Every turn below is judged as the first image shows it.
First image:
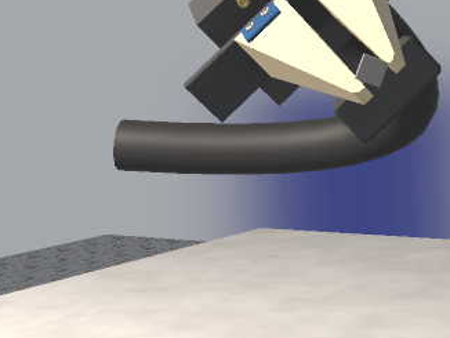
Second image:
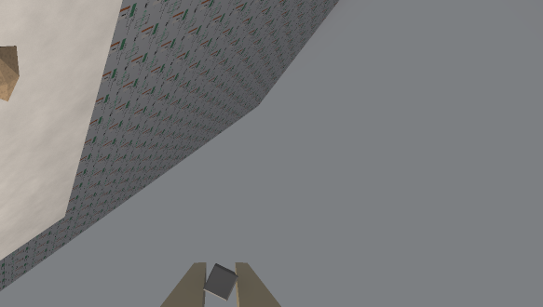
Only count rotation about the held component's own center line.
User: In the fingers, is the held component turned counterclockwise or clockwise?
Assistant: counterclockwise
